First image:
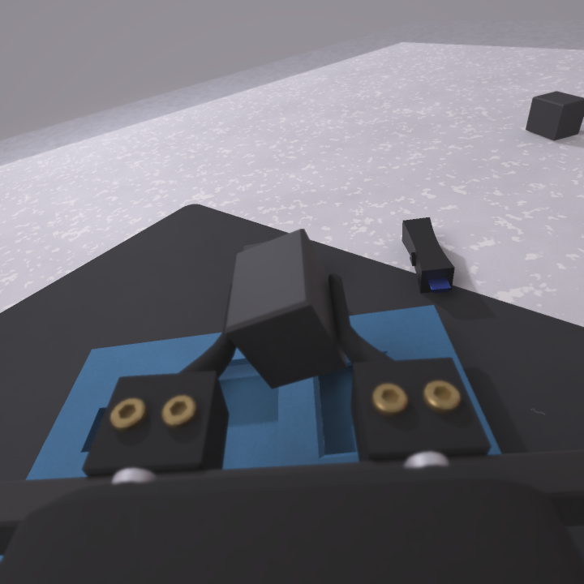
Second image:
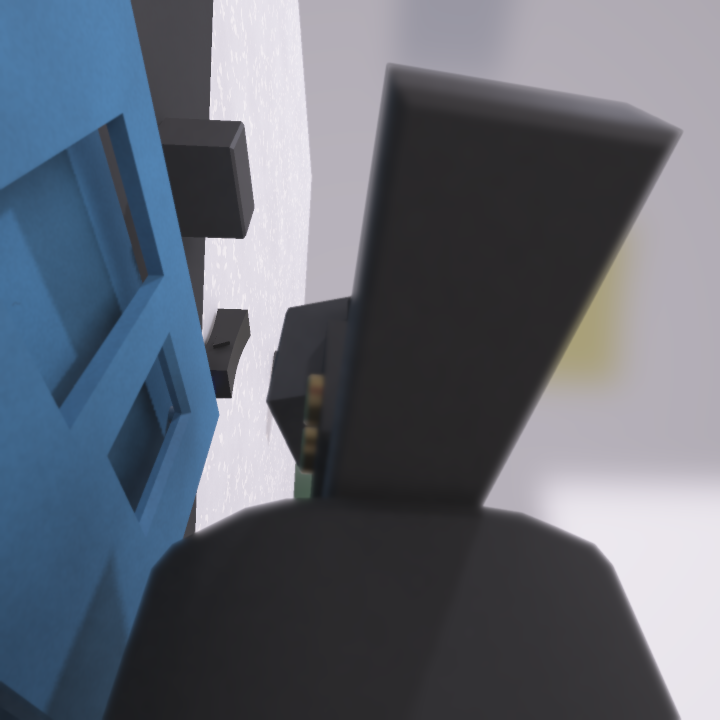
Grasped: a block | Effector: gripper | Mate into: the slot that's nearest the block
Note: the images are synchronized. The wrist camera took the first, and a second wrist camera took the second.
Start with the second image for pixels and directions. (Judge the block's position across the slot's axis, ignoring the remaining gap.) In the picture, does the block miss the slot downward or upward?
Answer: It misses upward in the picture.

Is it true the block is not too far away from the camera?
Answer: Yes

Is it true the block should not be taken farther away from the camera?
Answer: No

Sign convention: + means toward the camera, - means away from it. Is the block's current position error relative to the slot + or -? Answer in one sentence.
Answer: The error is +.

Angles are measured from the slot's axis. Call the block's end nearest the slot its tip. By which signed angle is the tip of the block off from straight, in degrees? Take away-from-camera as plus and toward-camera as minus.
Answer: +12°

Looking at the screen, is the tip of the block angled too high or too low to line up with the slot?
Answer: Too low

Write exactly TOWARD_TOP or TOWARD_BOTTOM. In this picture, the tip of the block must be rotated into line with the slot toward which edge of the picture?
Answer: TOWARD_TOP
